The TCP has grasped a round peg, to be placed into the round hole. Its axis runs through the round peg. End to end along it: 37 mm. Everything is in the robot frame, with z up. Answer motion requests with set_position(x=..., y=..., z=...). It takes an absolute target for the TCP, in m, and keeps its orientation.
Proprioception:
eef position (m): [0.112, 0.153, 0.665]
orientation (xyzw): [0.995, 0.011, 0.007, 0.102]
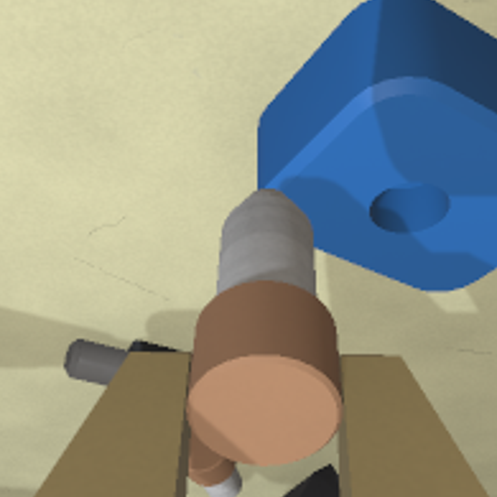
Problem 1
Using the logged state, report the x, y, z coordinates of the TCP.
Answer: [0.112, 0.153, 0.665]
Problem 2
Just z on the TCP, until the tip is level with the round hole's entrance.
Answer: set_position(x=0.112, y=0.153, z=0.656)
